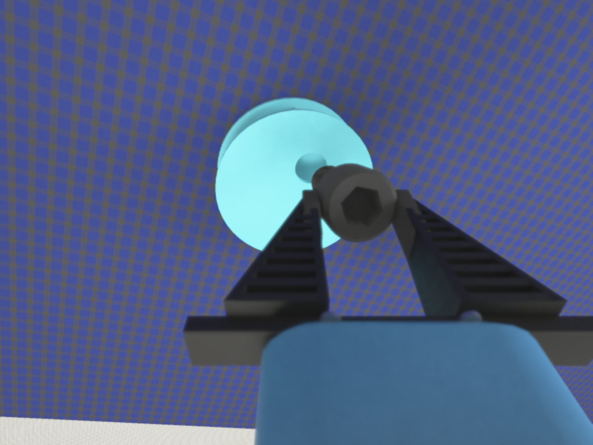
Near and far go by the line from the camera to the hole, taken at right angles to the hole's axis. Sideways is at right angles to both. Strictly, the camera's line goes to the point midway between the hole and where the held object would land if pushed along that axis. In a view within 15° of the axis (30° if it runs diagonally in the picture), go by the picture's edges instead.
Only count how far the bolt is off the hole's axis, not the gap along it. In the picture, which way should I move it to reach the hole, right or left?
left

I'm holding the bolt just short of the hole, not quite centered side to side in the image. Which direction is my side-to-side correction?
Leftward.

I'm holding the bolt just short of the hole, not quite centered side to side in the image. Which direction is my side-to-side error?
Rightward.

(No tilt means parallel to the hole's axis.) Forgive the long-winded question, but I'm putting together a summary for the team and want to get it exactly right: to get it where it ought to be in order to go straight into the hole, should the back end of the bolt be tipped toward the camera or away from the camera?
Away

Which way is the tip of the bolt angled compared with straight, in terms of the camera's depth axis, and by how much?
Away from the camera, 14°
